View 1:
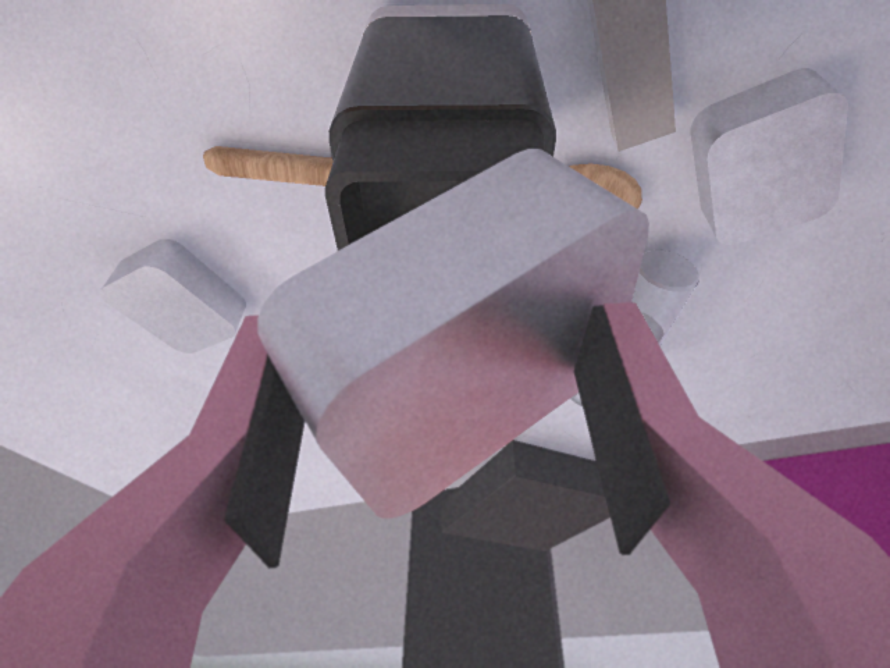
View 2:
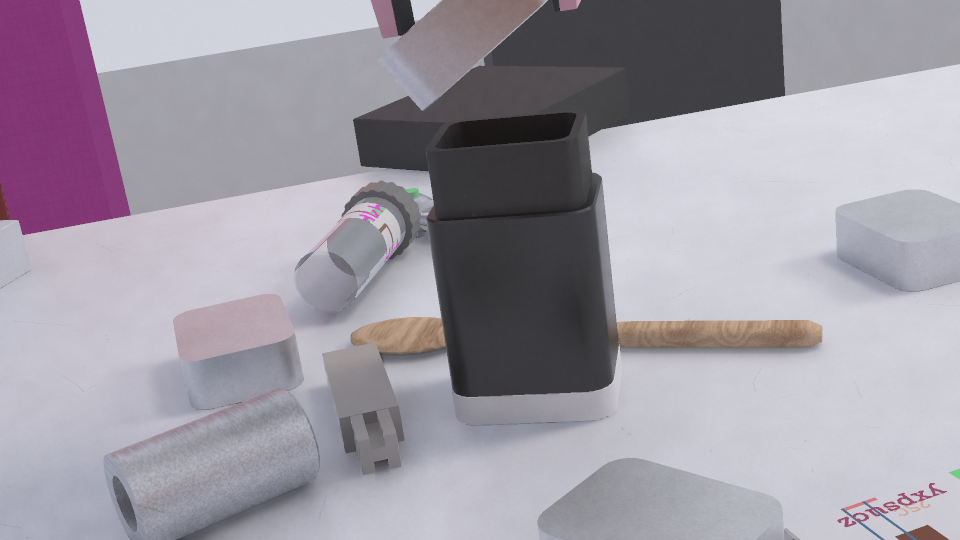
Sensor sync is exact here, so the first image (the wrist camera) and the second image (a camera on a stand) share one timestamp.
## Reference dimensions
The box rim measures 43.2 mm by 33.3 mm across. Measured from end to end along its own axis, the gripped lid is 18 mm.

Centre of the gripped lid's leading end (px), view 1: [434, 306]
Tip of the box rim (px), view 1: [440, 244]
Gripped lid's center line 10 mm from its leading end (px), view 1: [471, 346]
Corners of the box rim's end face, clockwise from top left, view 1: [319, 171], [559, 170], [536, 302], [349, 301]
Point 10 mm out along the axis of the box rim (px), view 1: [439, 278]
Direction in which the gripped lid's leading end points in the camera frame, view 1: [-0.55, -0.62, 0.56]
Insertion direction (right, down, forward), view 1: [0.02, -0.75, 0.66]
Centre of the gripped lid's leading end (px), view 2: [491, 45]
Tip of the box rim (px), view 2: [507, 130]
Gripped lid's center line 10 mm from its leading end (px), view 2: [466, 17]
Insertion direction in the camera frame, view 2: [0.13, 0.93, 0.35]
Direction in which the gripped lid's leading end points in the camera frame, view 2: [0.66, 0.73, 0.18]
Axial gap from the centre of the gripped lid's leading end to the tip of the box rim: 26 mm
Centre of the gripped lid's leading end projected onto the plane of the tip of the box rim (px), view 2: [503, 138]
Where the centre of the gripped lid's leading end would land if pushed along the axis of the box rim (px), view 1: [439, 207]

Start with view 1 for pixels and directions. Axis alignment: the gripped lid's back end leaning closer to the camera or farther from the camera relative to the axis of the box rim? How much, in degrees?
2.9 deg closer

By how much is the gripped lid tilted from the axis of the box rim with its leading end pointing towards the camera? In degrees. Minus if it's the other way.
-2.9

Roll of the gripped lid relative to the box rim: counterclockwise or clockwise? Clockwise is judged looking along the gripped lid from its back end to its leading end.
Counterclockwise

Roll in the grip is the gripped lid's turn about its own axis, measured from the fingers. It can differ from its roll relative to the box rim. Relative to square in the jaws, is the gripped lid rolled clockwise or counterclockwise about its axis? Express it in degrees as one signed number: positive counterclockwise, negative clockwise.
8.7

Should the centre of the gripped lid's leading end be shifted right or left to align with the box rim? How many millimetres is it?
1 mm right

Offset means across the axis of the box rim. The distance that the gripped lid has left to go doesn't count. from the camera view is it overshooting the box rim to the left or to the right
to the left

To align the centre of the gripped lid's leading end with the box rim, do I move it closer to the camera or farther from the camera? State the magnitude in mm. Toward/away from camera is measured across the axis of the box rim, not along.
9 mm farther

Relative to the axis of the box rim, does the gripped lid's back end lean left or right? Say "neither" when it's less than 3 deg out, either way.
Right

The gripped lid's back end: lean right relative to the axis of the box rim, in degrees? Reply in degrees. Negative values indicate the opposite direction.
34.6
